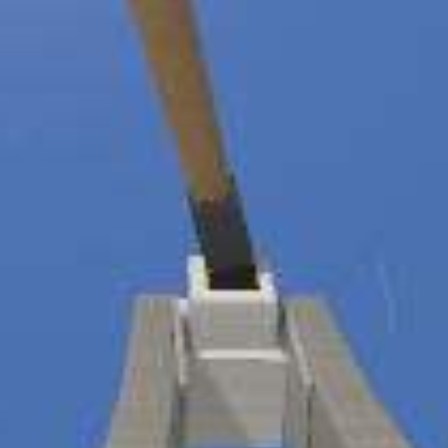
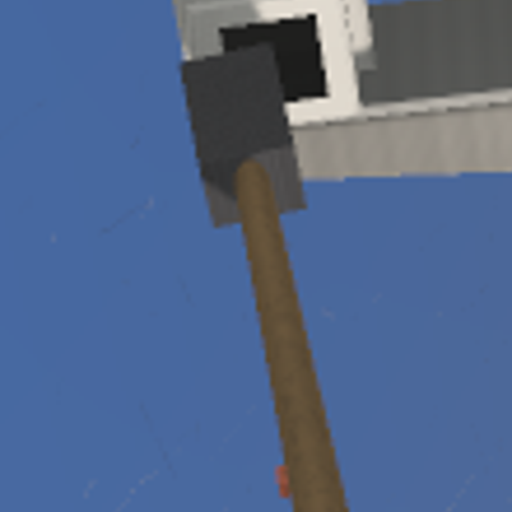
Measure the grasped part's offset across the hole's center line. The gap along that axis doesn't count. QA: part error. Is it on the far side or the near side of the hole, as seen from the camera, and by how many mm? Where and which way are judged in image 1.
Far side, 3 mm
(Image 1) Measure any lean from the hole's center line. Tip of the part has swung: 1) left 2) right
2
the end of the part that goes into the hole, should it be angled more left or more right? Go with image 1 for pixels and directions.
left
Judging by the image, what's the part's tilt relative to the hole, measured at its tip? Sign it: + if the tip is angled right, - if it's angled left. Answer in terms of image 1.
15°
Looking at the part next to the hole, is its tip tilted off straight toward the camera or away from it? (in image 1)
Its tip is tilted off away from the camera.
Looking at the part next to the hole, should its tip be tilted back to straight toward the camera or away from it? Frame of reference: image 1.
Its tip should be tilted back toward the camera.
